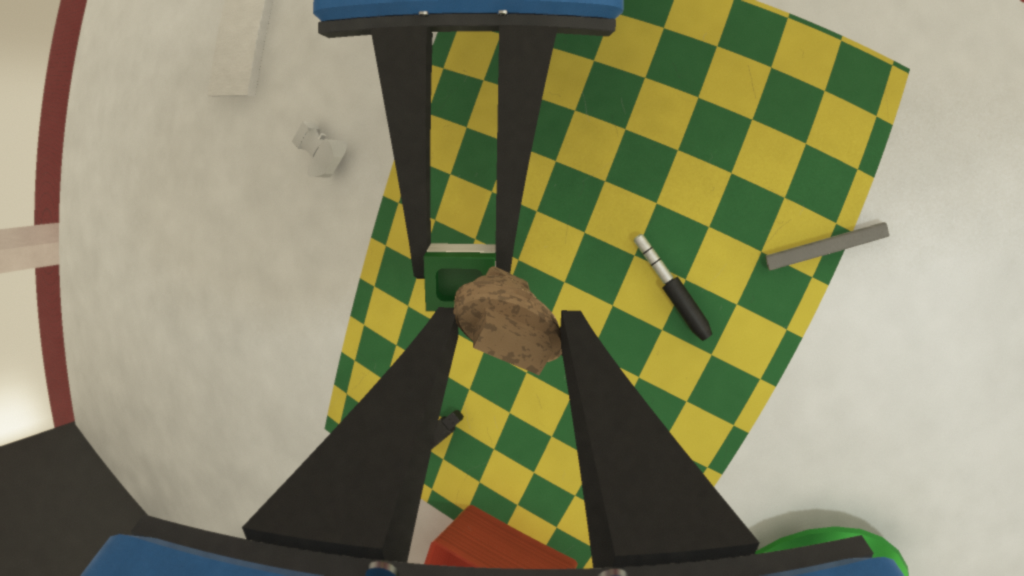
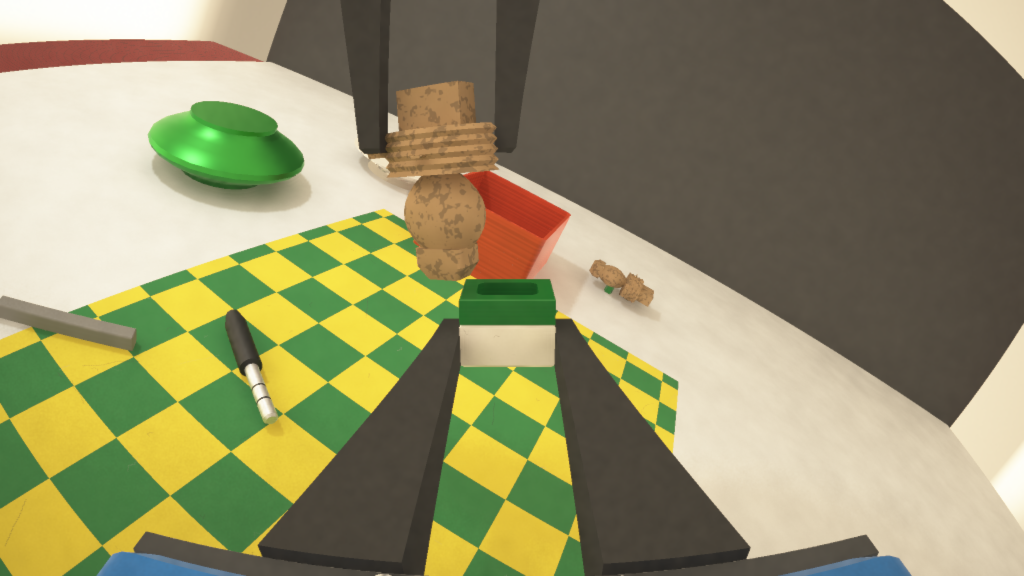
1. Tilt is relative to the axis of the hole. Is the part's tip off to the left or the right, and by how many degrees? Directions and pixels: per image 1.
The left, 3.6°

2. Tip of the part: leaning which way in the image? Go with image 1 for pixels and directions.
Left

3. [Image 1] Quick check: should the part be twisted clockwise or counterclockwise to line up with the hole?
counterclockwise

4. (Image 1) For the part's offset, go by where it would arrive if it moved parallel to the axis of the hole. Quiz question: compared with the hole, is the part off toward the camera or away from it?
Toward it

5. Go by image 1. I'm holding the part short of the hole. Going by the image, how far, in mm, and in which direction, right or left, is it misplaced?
19 mm, right

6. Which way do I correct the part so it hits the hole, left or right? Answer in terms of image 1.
left

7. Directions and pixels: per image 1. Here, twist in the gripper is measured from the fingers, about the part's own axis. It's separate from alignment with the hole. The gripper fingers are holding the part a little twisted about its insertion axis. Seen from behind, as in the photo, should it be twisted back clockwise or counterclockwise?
Counterclockwise

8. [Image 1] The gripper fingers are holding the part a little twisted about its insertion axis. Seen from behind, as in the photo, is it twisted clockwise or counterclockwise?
Clockwise
